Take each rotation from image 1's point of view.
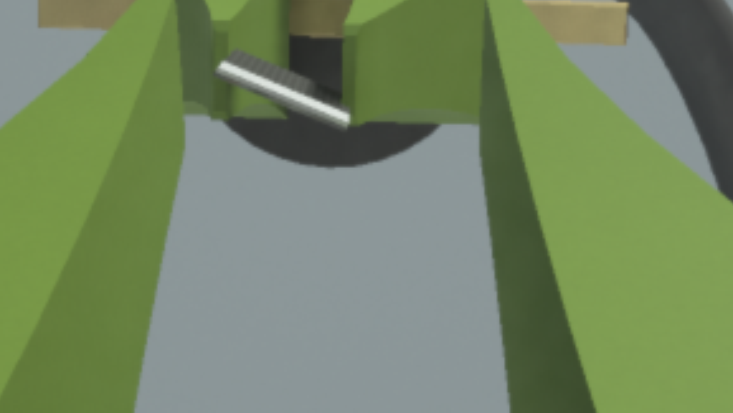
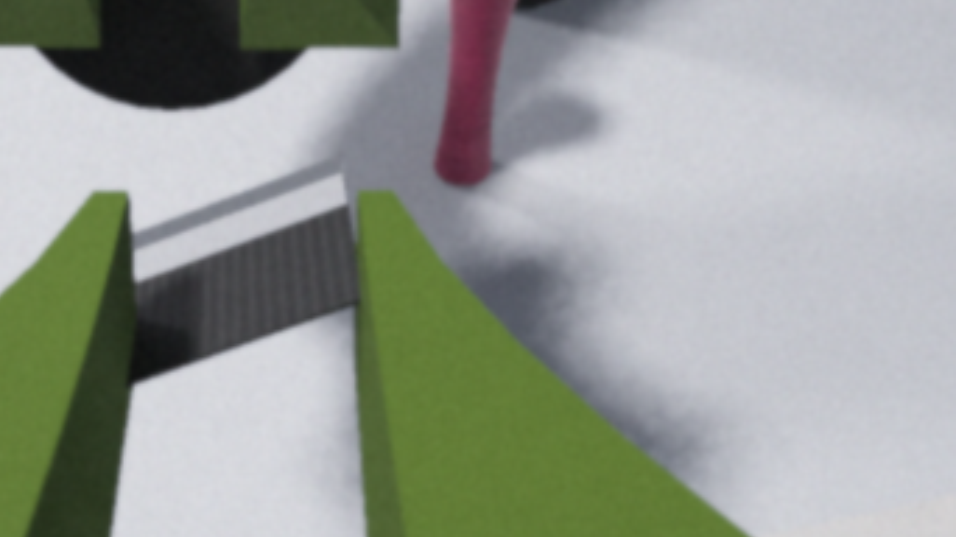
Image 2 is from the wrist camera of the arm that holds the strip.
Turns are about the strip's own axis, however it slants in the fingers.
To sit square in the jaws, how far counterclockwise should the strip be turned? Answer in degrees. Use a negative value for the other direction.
22
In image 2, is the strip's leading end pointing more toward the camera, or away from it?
away
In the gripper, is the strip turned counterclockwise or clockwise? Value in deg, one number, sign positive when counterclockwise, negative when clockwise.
-22
